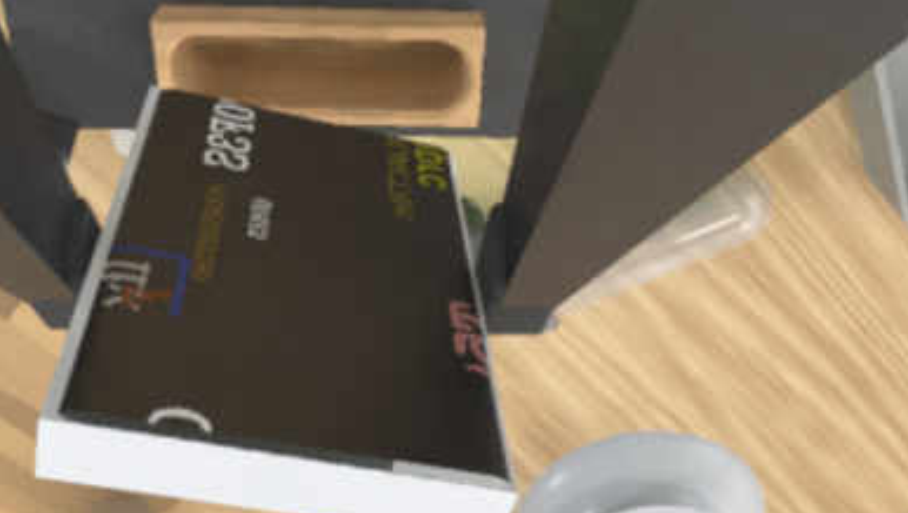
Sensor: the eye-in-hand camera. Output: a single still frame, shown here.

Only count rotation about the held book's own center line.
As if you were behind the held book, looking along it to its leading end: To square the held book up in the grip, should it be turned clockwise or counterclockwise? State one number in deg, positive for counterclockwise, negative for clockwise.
13
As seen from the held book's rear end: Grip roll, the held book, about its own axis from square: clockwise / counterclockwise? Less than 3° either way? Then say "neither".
Clockwise
